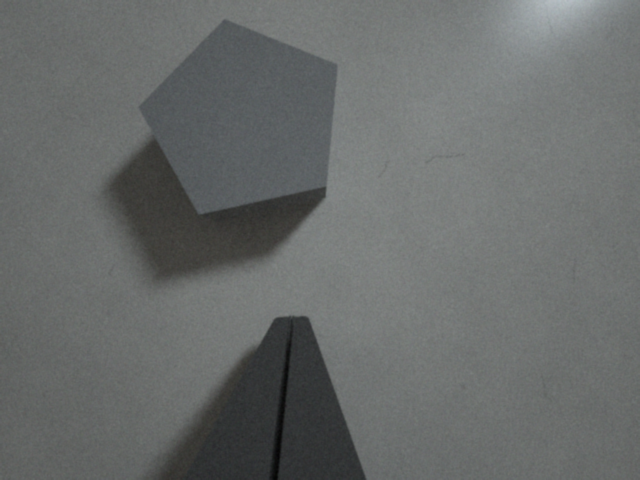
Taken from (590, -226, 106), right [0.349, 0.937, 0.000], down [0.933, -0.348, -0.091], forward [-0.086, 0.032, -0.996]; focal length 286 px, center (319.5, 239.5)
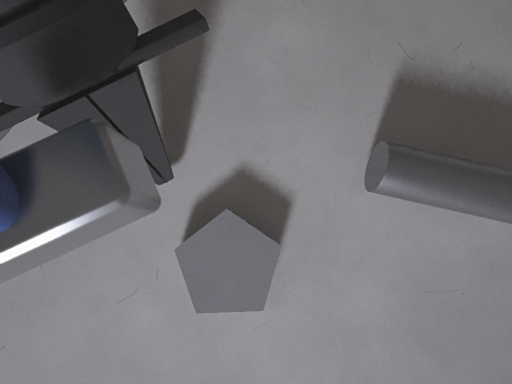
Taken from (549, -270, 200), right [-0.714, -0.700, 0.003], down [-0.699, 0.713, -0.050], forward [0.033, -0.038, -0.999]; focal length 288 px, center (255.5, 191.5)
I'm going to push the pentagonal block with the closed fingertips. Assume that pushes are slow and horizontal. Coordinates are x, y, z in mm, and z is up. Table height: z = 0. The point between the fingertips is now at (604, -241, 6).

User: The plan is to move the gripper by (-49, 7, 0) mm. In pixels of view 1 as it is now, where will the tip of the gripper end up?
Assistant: (265, 182)

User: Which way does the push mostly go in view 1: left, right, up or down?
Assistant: up

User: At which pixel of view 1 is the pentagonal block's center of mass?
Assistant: (250, 127)

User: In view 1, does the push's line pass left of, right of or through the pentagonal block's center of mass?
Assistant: Through it

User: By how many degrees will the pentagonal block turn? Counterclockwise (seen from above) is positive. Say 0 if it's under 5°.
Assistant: 0
